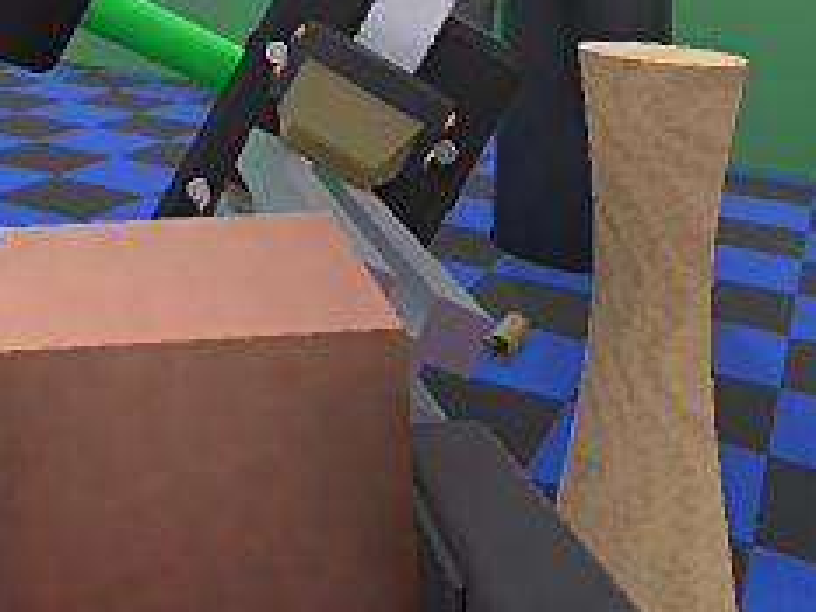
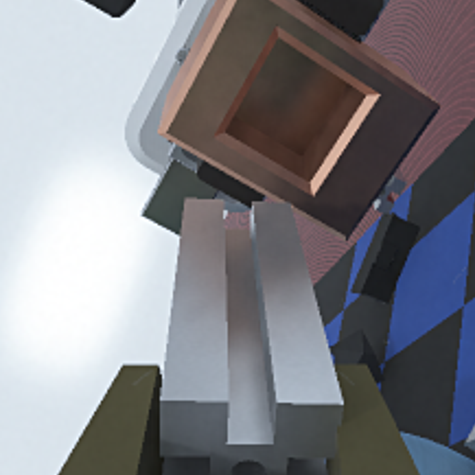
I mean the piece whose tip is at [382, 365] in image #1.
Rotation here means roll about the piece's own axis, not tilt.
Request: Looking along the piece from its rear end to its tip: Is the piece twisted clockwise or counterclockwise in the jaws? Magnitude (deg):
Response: 4.0° clockwise
